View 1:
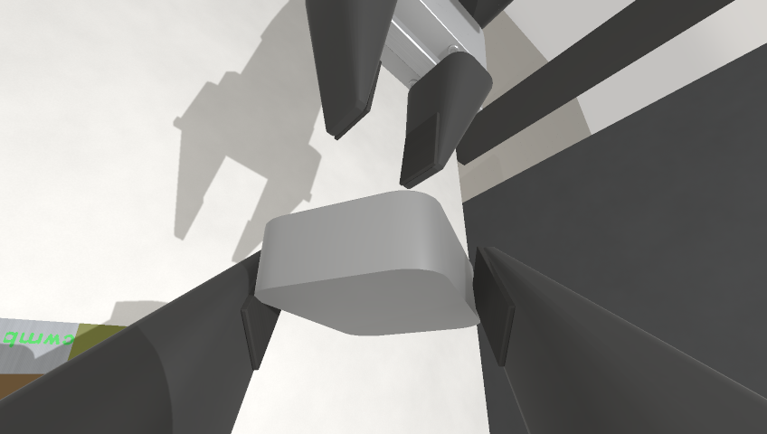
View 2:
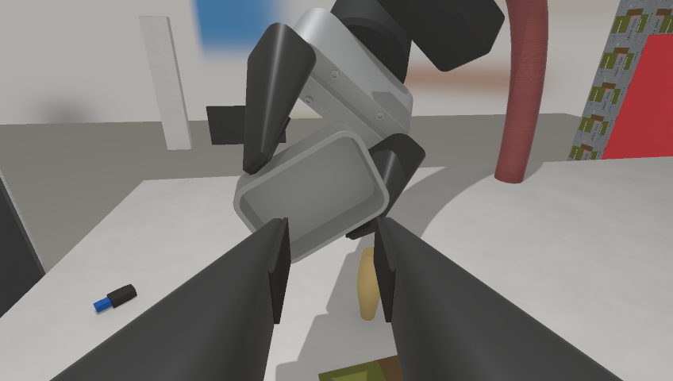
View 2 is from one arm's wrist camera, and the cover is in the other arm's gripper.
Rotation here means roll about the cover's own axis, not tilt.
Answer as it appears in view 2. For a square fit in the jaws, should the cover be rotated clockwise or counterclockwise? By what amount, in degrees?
counterclockwise, 22.2°
